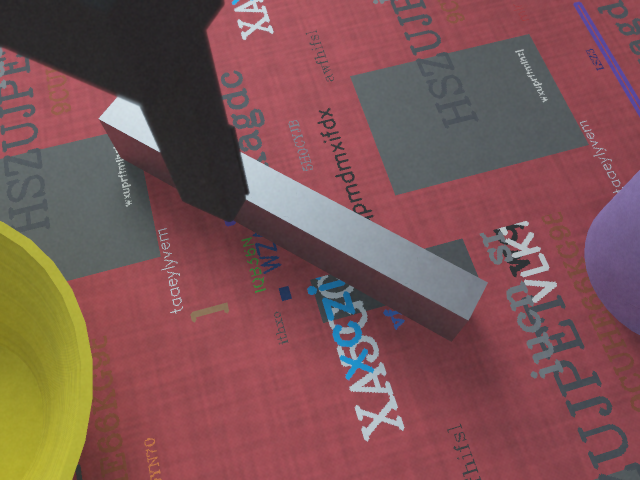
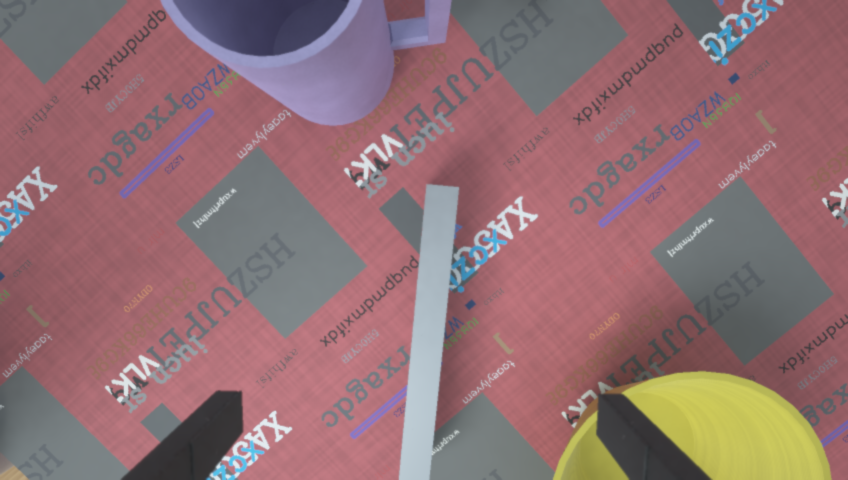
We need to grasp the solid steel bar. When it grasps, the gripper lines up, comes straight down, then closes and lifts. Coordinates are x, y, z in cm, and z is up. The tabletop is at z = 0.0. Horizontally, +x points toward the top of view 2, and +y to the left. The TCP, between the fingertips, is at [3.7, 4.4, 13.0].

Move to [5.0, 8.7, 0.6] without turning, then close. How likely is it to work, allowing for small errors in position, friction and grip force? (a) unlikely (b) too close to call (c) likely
a

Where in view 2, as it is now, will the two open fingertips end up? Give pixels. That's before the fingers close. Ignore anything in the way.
[263, 277] and [432, 278]

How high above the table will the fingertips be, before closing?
0.6 cm

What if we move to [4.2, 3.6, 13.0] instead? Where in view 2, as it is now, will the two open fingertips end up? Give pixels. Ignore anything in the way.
[272, 392] and [627, 395]

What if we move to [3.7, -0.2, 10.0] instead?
[413, 366] and [692, 369]

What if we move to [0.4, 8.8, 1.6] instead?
[258, 360] and [431, 362]

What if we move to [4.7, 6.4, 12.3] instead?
[186, 364] and [521, 367]
